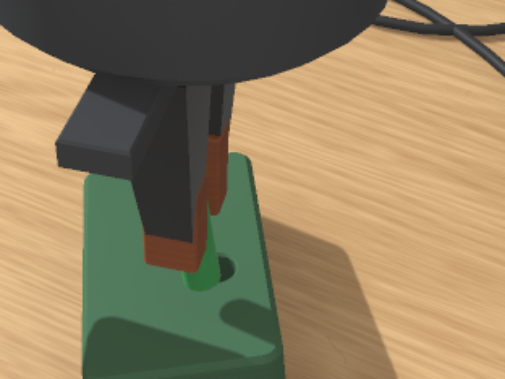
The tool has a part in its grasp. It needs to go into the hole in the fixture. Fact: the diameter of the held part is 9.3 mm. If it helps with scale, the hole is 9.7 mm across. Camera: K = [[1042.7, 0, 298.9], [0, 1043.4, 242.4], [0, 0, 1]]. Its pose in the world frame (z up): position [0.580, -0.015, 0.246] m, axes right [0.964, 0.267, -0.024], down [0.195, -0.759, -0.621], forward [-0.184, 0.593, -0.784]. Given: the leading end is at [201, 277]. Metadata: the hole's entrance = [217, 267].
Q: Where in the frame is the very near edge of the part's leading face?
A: [203, 290]

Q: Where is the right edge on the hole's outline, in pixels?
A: [235, 264]

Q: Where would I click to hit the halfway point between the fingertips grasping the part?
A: [187, 226]

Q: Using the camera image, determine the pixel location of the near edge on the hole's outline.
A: [219, 280]

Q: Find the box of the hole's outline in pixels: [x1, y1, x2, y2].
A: [198, 254, 235, 280]

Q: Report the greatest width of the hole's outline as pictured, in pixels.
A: 37

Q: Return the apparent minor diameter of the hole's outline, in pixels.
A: 26

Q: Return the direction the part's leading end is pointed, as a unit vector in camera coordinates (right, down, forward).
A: [0.06, 0.69, 0.72]

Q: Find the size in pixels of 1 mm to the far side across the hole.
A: 2.7

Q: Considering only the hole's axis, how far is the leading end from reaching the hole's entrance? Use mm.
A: 8 mm

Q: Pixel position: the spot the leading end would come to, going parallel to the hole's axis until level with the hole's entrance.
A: [205, 299]

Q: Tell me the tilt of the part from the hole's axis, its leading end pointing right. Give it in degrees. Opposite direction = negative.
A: 2

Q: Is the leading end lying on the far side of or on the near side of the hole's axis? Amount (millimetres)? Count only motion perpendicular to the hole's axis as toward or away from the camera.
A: 11 mm to the near side

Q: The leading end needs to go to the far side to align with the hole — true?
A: Yes

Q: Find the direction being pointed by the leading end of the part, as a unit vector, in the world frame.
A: [0.07, -0.08, -0.99]

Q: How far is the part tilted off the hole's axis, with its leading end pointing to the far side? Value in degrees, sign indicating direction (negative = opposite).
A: 2

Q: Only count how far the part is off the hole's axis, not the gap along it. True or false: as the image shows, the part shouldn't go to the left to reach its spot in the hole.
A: True

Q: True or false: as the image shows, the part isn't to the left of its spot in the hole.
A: False

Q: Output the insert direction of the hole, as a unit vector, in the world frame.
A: [0.06, -0.13, -0.99]

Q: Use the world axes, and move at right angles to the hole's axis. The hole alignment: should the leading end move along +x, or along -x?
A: -x

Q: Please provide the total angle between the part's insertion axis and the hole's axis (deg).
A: 3
